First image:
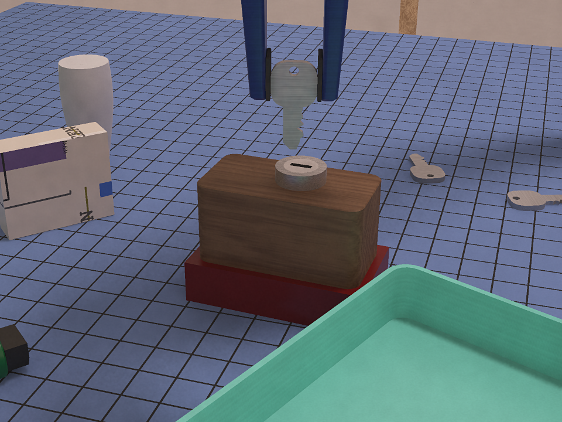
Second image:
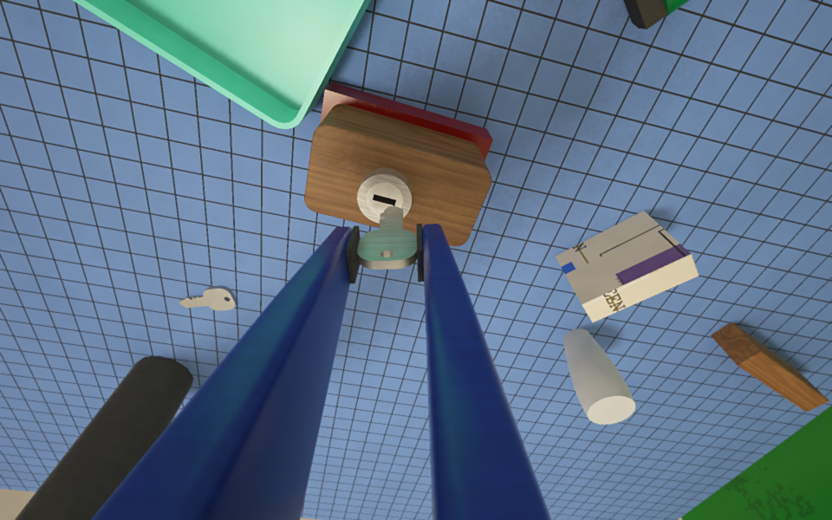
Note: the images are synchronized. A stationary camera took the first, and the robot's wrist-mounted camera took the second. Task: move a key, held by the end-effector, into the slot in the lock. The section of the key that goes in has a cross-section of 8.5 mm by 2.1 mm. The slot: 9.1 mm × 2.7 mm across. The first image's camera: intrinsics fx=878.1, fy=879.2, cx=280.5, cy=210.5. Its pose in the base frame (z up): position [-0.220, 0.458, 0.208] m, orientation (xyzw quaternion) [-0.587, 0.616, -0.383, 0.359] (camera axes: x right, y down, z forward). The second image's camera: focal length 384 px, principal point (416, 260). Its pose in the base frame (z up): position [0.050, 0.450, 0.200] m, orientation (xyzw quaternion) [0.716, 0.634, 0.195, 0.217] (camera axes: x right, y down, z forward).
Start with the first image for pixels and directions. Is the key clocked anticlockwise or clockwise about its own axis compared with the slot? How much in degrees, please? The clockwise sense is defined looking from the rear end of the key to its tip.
Anticlockwise, 18°
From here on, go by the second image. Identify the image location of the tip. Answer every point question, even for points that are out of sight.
(392, 208)
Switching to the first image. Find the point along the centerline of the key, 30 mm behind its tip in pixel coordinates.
(294, 78)
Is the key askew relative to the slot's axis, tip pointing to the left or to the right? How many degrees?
0°
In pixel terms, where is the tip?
(293, 148)
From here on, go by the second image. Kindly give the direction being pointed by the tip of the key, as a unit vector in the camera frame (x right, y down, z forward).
[-0.01, -0.57, 0.82]
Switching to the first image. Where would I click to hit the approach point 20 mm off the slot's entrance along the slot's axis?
(301, 120)
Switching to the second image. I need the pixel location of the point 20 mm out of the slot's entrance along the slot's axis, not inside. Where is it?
(380, 224)
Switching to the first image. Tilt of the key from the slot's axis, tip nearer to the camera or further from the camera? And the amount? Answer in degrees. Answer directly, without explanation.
Nearer, 1°
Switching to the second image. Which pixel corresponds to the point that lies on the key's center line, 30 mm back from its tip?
(387, 252)
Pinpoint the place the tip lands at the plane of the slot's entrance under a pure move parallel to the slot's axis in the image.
(393, 199)
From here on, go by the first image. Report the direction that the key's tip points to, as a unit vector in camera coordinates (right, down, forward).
[-0.01, 0.90, 0.44]
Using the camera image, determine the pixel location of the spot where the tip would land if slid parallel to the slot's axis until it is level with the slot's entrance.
(292, 165)
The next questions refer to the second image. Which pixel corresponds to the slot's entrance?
(384, 200)
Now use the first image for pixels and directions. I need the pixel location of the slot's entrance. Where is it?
(301, 165)
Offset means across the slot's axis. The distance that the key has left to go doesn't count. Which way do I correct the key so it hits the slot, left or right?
right
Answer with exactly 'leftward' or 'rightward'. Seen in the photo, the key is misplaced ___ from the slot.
leftward
